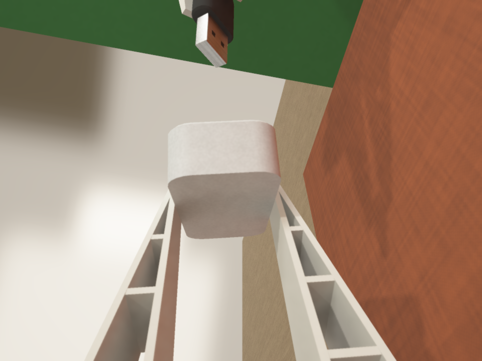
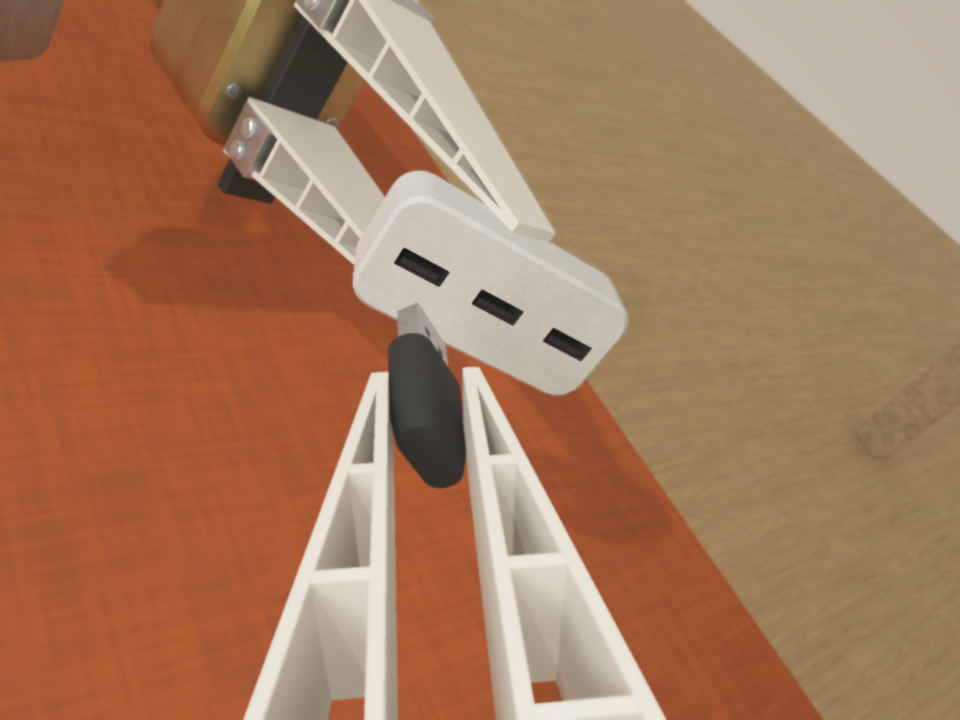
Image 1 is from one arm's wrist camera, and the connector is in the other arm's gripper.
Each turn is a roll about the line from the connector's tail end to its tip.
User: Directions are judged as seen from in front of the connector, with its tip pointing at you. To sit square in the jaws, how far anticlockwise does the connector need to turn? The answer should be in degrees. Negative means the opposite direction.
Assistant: 25
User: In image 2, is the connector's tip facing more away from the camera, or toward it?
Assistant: Away
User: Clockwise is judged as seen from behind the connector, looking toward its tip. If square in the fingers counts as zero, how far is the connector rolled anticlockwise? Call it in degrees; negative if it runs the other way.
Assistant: 25
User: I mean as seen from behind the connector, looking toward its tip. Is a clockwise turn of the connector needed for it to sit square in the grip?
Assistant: Yes
